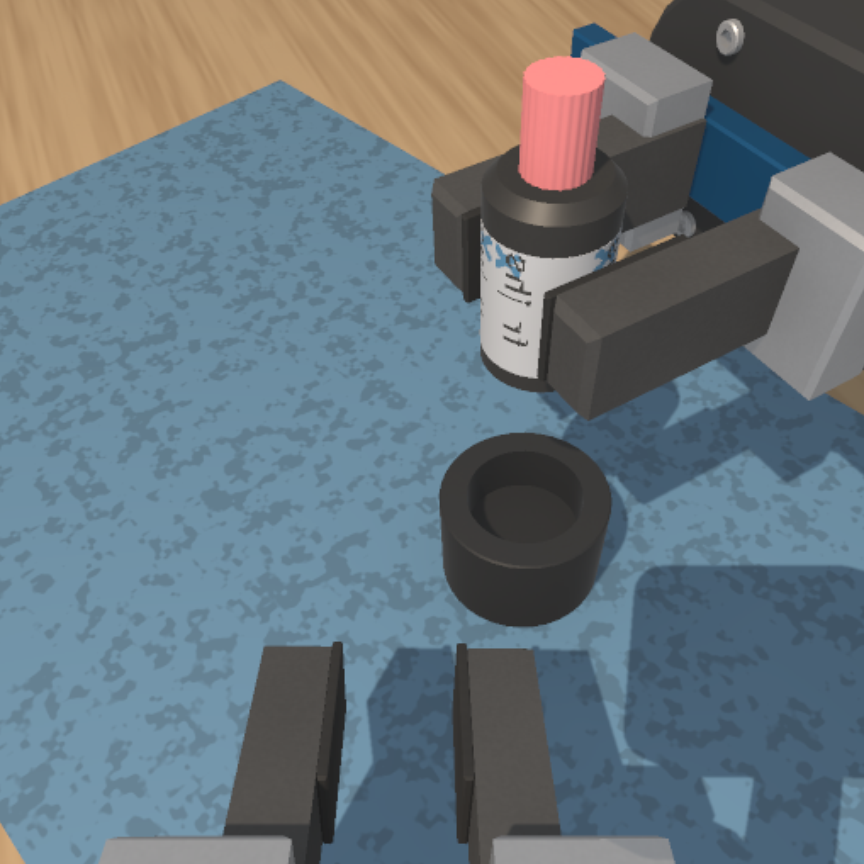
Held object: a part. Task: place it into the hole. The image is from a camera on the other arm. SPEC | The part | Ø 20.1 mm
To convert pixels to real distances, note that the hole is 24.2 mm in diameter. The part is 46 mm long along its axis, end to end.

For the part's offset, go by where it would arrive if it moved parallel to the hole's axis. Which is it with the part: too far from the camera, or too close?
Too far from the camera, 1.9 mm.
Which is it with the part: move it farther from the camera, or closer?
Move it closer to the camera, 1.9 mm.
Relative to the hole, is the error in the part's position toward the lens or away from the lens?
Away from the lens
